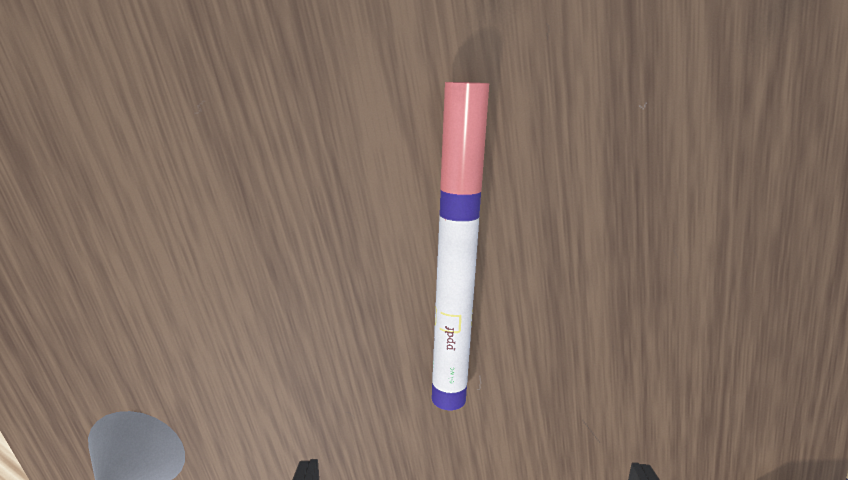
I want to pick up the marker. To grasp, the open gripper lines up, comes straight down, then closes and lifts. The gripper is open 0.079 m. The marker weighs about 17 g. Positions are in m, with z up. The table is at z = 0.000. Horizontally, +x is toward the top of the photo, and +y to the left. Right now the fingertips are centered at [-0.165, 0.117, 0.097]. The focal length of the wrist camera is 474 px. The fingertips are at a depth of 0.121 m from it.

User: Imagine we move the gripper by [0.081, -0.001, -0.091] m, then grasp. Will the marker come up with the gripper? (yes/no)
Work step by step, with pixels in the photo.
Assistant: Open fingertips: [354, 111] and [564, 114]
Their height above the table: 0.006 m
Way in: clear.
The fingers overlap it by 0.010 m from their tips.
Width at the pads: 0.015 m
Once gripped, the pads press on it head-on.
Weight: about 17 g
Center of mass: [456, 259], 0.059 m horizontally from the middle of where it's gripped
The pads can hold that.
Answer: yes
